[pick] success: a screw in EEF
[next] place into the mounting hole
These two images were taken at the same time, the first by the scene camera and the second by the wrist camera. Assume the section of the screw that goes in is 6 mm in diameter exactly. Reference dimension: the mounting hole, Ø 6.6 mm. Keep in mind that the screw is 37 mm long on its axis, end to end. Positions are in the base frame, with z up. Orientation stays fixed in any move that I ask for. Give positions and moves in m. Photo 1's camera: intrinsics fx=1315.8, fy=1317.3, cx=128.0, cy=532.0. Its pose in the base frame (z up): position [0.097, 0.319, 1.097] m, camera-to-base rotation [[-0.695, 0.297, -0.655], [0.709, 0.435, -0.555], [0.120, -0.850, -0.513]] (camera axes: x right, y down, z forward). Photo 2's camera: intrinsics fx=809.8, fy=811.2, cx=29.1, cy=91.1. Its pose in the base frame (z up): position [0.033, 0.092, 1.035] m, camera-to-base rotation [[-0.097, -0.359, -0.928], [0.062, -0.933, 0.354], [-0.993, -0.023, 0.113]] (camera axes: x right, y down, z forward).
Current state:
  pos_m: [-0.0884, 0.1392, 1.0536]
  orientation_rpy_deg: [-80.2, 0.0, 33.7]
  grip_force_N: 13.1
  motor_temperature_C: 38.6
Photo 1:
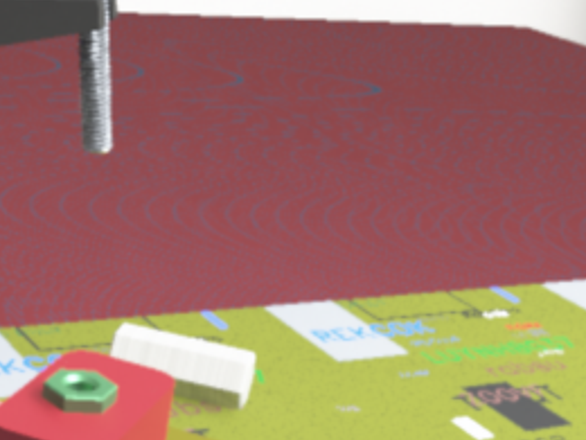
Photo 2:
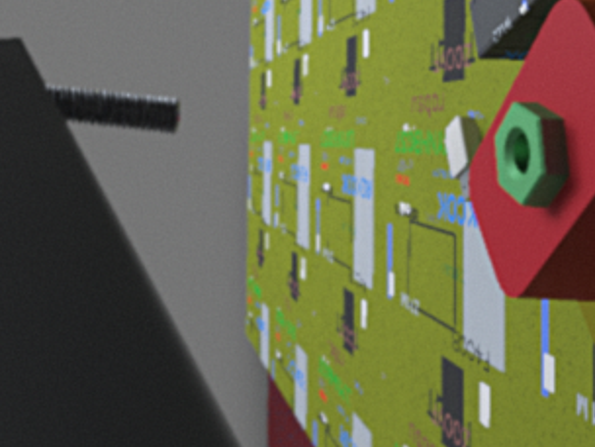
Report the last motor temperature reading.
38.6 C

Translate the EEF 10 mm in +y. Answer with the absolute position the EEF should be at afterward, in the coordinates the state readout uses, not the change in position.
[-0.0884, 0.1492, 1.0536]
